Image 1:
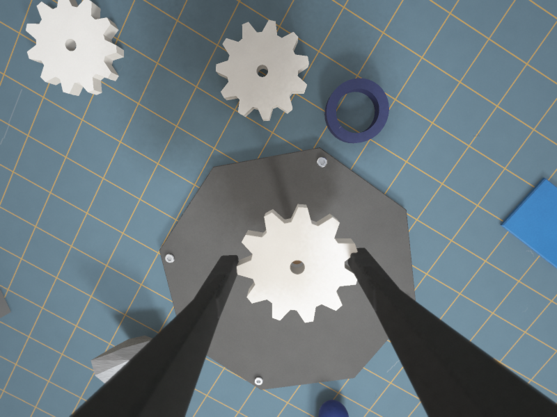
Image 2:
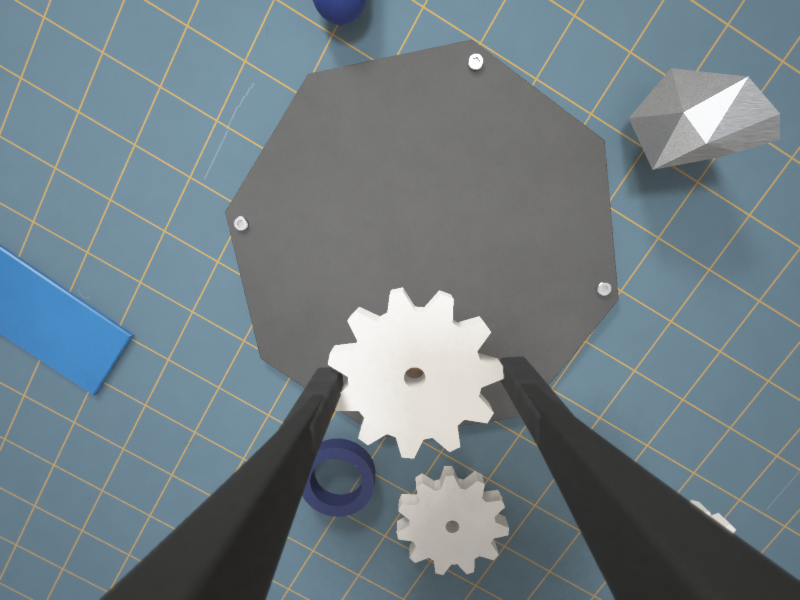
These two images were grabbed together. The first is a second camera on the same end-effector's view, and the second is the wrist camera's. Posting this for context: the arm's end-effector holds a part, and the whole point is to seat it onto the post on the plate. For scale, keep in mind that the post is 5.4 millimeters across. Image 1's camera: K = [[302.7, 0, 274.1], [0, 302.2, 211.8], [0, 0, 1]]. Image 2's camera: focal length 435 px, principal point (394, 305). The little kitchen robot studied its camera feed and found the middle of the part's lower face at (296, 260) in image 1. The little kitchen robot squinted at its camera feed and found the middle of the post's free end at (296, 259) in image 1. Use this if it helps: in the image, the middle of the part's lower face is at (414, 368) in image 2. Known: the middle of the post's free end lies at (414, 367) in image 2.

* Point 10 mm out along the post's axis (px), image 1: (297, 267)
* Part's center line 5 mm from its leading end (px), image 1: (297, 264)
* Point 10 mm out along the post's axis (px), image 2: (414, 379)
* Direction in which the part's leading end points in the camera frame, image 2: [0.03, -0.18, 0.98]
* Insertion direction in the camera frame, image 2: [0.04, -0.18, 0.98]
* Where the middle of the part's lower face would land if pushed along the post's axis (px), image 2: (414, 367)
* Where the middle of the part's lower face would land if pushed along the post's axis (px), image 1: (296, 259)
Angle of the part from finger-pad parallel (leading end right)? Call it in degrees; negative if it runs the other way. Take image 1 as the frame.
0.2
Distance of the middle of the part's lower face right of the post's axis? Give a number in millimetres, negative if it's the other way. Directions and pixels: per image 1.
-0.1
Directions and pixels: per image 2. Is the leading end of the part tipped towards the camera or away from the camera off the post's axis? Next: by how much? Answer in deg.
Away, 0.1 degrees
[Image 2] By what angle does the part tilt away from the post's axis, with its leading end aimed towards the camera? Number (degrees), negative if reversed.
-0.1
